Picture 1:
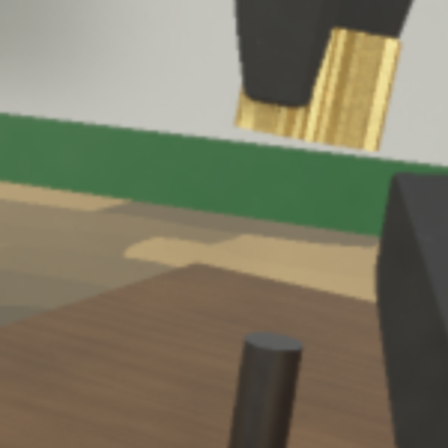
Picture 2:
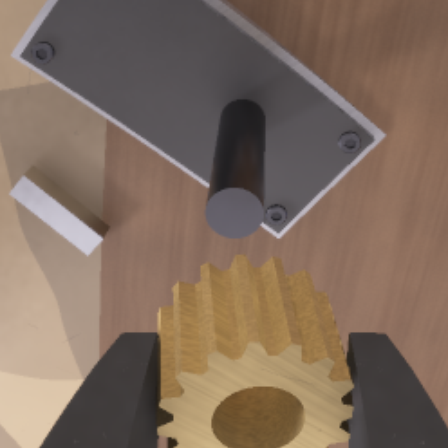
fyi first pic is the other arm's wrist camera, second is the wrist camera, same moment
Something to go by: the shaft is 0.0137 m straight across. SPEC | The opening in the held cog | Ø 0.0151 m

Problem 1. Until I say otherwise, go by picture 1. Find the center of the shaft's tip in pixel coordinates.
[273, 341]

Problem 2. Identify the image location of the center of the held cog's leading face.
[305, 138]

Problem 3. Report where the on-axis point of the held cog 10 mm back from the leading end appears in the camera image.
[315, 93]

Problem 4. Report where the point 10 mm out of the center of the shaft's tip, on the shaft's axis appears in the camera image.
[279, 299]

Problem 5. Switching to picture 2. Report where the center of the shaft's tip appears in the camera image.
[234, 213]

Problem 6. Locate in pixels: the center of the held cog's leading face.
[245, 329]

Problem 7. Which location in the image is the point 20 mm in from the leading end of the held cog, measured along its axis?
[256, 404]

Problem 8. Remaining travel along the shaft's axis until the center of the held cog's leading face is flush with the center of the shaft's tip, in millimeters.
46.1 mm

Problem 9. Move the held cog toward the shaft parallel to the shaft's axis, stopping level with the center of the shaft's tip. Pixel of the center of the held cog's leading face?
[250, 208]

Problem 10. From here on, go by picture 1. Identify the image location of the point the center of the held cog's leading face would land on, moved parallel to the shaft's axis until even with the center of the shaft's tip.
[275, 336]

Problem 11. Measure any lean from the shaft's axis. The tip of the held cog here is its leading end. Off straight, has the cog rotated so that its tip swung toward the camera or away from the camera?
Toward the camera

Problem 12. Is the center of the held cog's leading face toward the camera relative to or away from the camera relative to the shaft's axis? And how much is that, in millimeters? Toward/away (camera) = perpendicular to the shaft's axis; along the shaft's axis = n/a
away, 4.0 mm

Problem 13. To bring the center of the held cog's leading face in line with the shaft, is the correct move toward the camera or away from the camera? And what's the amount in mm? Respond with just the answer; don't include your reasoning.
toward, 4.0 mm

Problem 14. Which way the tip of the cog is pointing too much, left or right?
It points too much to the left.

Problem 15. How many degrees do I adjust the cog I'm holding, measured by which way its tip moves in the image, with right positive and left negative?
3°
